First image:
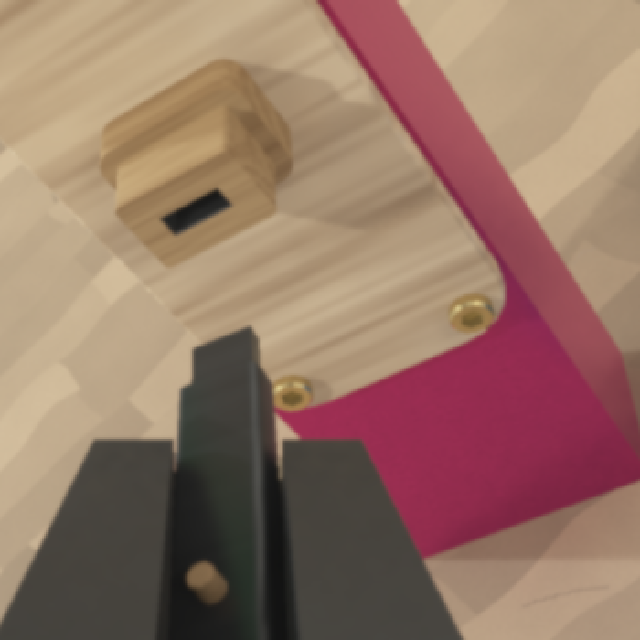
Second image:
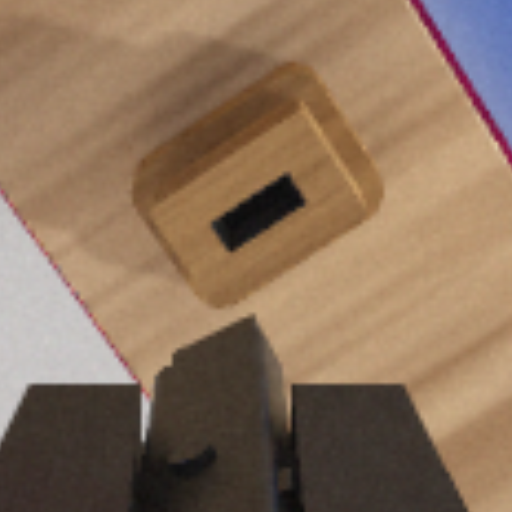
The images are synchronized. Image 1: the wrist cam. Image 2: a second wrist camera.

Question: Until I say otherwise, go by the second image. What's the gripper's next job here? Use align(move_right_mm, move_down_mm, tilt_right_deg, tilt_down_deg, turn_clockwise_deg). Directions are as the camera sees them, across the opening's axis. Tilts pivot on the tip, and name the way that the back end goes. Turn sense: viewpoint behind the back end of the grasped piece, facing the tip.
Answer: align(3.0, -3.9, 0, -4, -6)
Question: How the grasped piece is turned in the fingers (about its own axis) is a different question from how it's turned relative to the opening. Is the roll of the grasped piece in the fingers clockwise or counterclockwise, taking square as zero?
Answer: counterclockwise
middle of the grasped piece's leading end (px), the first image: (225, 342)
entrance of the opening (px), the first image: (196, 212)
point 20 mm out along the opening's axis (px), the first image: (195, 347)
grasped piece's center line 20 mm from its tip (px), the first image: (227, 499)
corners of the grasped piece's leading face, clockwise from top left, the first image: (191, 347), (251, 324), (259, 337), (200, 360)
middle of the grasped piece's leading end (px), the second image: (219, 342)
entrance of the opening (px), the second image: (258, 213)
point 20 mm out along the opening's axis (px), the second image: (261, 277)
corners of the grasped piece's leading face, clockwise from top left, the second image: (173, 351), (253, 312), (264, 333), (185, 372)
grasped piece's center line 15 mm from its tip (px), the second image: (217, 426)
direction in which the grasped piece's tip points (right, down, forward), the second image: [0.01, -0.43, 0.90]
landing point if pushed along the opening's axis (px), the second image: (221, 260)
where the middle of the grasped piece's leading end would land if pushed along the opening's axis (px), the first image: (223, 183)
